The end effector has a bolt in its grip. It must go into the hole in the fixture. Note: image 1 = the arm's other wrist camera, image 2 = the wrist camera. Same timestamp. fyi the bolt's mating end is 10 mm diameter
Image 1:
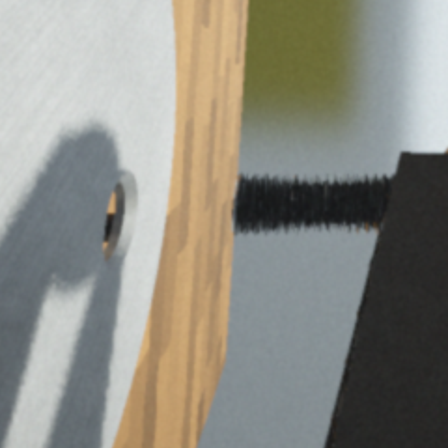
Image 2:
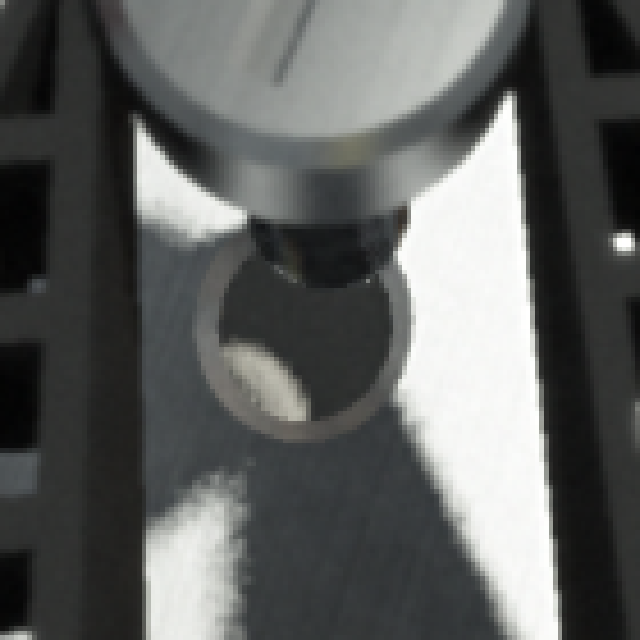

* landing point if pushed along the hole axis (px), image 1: (130, 204)
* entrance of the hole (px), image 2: (304, 319)
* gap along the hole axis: 16 mm

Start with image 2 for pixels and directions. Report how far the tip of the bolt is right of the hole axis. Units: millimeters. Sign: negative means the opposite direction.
2

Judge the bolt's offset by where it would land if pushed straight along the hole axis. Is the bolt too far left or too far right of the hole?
right
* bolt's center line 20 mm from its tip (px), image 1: (362, 203)
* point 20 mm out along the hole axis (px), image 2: (296, 243)
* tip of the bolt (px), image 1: (236, 204)
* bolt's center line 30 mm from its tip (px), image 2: (320, 41)

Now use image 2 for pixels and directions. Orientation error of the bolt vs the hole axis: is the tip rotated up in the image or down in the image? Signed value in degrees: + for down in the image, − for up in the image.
0
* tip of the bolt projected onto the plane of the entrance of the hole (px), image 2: (332, 268)

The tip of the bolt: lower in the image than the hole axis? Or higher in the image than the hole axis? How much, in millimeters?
higher, 3 mm

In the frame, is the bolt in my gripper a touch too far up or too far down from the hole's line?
up
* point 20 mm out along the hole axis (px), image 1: (261, 218)
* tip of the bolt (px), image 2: (329, 205)
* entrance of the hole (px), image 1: (122, 220)
